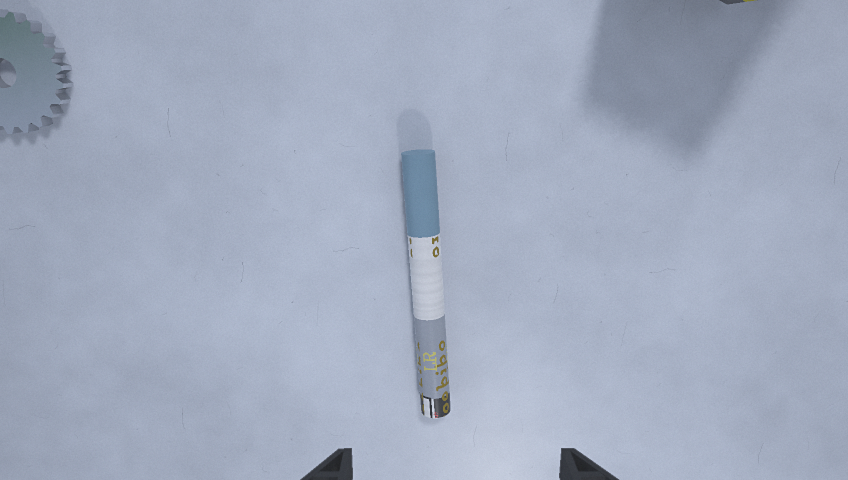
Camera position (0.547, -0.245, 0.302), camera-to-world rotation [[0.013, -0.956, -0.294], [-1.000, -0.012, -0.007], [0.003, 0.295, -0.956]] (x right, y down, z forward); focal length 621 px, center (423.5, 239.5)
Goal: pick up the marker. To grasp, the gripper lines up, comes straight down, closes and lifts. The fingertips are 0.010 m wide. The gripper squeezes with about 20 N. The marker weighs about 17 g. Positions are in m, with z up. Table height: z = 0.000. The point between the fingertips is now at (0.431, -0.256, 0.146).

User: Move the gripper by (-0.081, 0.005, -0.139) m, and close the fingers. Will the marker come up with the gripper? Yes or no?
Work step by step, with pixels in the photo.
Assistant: Open fingertips: (373, 426) and (485, 426)
Their height above the table: 0.008 m
Way in: clear.
Between the pads: nothing. They close 0.005 m to the side of it.
Answer: No

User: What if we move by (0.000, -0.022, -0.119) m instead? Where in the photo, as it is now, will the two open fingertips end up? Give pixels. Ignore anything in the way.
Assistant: (425, 305) and (552, 305)
